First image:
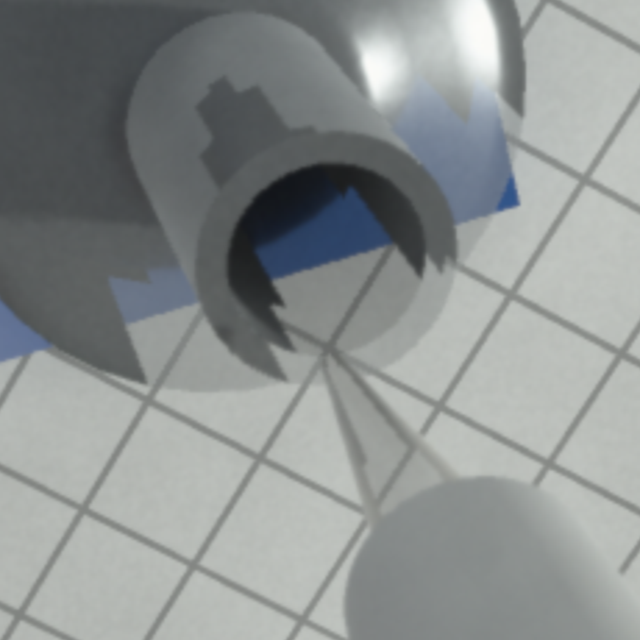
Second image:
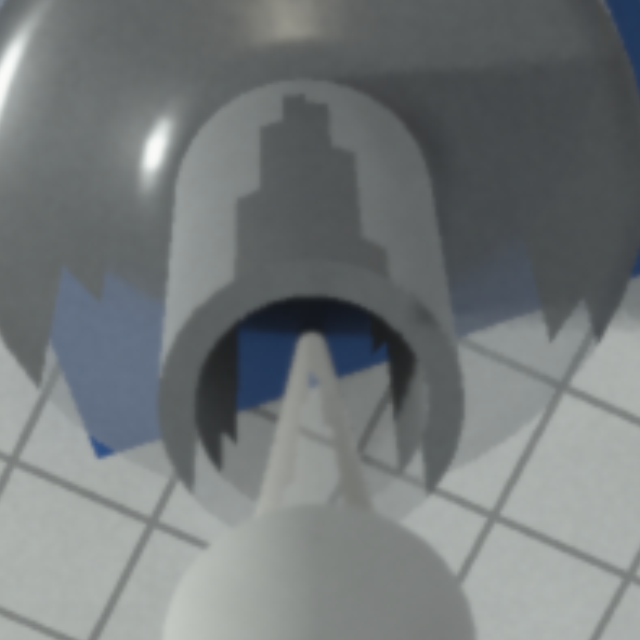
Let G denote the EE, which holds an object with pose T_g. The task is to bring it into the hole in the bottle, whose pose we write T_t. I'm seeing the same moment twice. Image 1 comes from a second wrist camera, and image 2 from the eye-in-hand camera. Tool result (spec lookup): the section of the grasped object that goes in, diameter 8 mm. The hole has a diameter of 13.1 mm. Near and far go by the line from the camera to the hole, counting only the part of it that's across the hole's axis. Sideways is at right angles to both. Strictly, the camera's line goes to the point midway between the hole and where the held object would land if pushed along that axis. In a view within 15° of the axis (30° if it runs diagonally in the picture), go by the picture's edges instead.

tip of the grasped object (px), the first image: (333, 365)
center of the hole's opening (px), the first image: (326, 260)
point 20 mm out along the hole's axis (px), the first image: (383, 349)
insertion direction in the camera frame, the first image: [0.00, -0.38, 0.92]
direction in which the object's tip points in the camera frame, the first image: [-0.01, -0.38, 0.92]
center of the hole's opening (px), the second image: (311, 406)
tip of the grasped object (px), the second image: (311, 347)
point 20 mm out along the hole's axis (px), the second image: (316, 538)
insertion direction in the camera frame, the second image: [-0.02, -0.30, 0.95]
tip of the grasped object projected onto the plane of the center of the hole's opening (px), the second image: (310, 314)
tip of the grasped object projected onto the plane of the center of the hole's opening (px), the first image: (318, 340)
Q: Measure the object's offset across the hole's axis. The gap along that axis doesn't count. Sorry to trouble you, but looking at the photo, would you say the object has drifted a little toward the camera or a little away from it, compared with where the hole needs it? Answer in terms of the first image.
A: away
